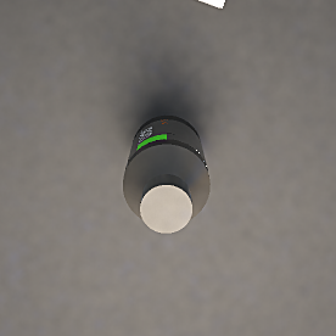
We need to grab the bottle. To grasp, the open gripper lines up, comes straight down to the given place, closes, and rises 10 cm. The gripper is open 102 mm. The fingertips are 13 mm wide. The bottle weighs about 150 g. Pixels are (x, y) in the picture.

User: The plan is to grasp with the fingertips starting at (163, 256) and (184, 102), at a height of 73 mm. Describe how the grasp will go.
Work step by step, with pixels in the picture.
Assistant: Way in: clear.
The fingers overlap it by 43 mm from their tips.
Width at the pads: 52 mm
Once gripped, the pads press on it head-on.
Weight: about 150 g
Center of mass: (166, 169), 5 mm horizontally from the middle of where it's gripped
The pads can hold that.
Answer: It's held firmly, and lifts cleanly.
